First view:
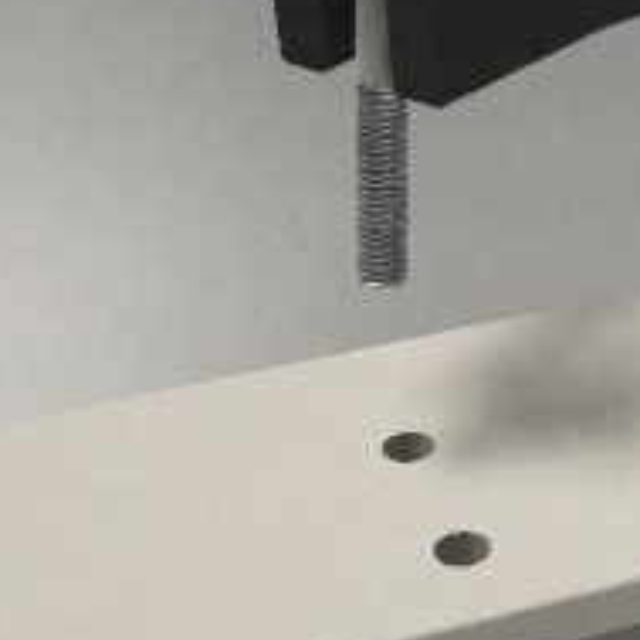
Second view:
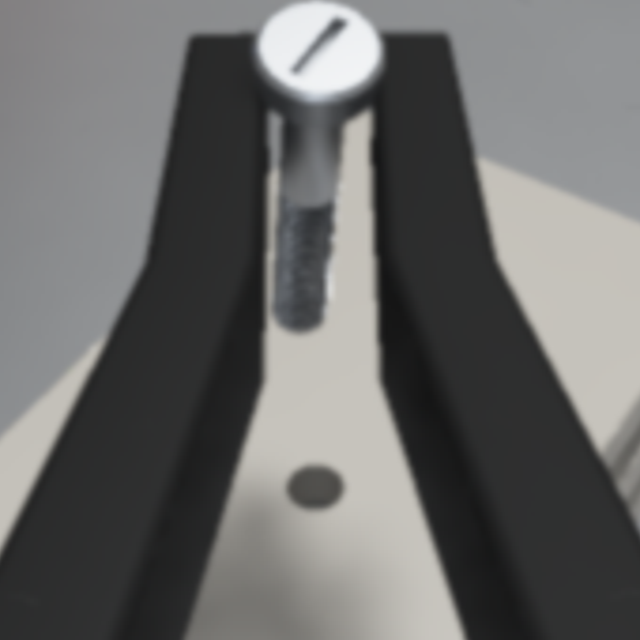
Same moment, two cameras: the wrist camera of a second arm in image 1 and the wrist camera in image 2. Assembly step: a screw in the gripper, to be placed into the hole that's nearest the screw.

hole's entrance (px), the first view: (408, 446)
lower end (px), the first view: (381, 280)
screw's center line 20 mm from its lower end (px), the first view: (381, 107)
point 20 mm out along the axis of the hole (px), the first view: (394, 306)
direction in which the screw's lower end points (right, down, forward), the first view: [-0.06, 0.92, 0.40]
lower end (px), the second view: (299, 311)
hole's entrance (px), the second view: (315, 487)
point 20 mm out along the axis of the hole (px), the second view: (313, 369)
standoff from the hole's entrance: 25.4 mm
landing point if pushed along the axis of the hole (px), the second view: (302, 465)
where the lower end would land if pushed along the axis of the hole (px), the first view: (400, 463)

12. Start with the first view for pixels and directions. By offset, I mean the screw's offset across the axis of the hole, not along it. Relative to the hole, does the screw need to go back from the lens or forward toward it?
Back from the lens, 3.4 mm.

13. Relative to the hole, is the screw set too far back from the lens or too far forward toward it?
Too far forward toward the lens, 3.4 mm.

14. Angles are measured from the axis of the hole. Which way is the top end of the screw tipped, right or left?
It's tipped right.

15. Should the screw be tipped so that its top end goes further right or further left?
left

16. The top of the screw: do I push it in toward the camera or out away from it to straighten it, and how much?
In toward the camera, 10.7 degrees

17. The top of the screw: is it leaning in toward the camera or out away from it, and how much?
Out away from the camera, 10.7 degrees
